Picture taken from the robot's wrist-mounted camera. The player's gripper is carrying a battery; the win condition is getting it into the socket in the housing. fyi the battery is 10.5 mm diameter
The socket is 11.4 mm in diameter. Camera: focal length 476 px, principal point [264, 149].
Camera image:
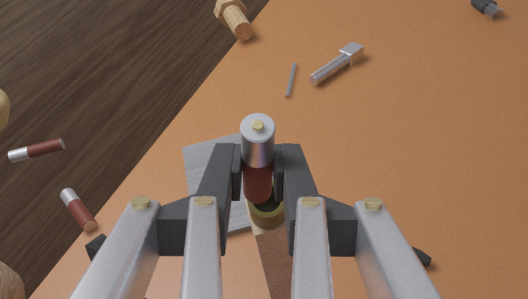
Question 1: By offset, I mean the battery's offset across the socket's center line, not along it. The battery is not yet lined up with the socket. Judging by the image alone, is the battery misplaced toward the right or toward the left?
Toward the left
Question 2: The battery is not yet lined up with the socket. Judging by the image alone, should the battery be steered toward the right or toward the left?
Toward the right
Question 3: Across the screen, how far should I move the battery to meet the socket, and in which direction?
3.3 mm to the right
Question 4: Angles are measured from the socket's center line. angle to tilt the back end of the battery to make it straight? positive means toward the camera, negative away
+2.8°
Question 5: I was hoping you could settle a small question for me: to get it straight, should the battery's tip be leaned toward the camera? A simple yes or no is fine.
No
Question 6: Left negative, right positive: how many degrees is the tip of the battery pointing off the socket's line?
-3.7°
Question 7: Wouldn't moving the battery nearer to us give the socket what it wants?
No
